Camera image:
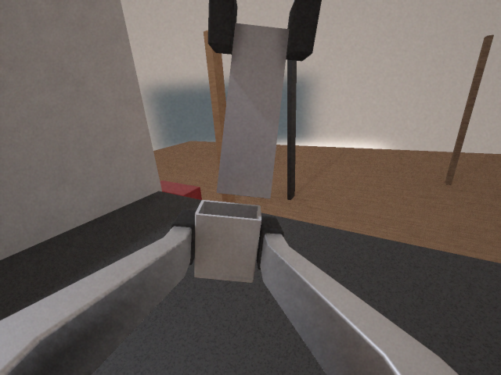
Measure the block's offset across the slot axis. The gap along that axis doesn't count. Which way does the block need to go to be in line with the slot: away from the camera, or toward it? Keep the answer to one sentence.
It needs to go toward the camera.

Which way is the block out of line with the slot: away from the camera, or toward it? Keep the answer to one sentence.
It is out of line away from the camera.

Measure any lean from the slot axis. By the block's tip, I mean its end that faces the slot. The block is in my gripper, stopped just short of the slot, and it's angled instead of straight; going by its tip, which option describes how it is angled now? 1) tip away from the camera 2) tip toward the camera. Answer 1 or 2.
2

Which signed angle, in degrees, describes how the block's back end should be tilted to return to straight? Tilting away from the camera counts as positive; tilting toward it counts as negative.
-22°

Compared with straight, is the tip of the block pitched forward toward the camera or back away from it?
The tip is pitched forward toward the camera.

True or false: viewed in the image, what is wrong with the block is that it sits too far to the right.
True
